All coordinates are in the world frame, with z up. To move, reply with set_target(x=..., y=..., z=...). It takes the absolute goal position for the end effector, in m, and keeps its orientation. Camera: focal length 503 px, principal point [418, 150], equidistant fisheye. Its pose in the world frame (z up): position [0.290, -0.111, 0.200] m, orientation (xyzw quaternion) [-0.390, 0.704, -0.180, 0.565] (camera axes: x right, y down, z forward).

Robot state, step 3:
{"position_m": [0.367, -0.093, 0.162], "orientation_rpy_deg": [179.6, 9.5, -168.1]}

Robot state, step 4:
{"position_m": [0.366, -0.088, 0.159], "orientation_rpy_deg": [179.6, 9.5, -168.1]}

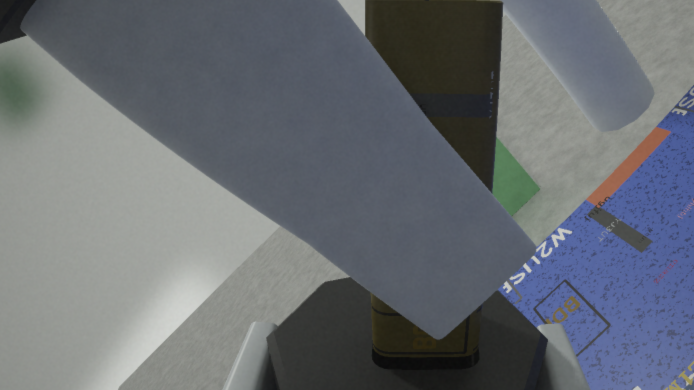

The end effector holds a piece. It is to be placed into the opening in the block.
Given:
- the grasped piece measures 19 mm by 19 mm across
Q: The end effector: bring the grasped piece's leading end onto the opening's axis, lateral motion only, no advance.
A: set_target(x=0.366, y=-0.088, z=0.159)
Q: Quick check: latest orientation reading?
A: [179.6, 9.5, -168.1]
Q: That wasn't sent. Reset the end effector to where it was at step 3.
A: set_target(x=0.367, y=-0.093, z=0.162)
